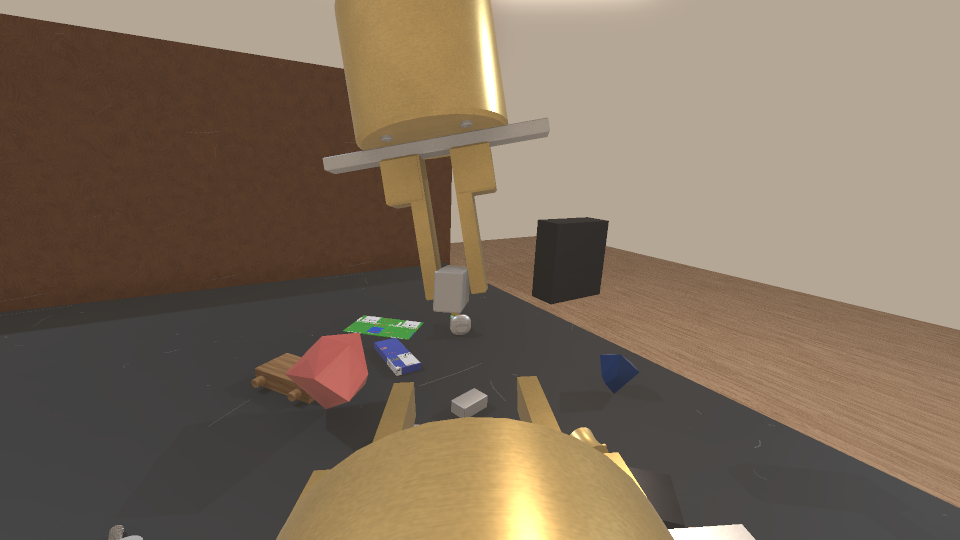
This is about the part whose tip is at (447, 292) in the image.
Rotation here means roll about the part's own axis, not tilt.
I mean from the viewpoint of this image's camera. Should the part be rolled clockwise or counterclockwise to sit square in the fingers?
counterclockwise
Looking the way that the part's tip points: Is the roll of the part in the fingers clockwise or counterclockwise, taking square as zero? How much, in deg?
counterclockwise, 12°
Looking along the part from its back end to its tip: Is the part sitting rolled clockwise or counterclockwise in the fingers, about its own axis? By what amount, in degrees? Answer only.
counterclockwise, 12°
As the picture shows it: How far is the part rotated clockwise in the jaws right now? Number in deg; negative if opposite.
12
